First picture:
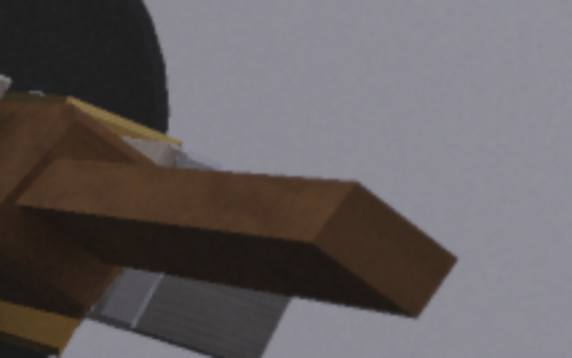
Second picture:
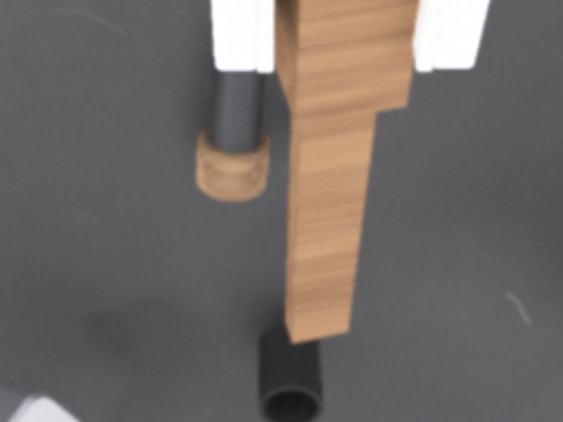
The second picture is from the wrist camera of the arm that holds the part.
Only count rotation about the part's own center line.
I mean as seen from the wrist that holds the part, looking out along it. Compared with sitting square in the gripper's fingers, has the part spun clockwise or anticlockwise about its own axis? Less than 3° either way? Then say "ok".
Anticlockwise
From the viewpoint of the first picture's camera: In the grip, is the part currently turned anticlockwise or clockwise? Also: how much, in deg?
Clockwise, 12.8°
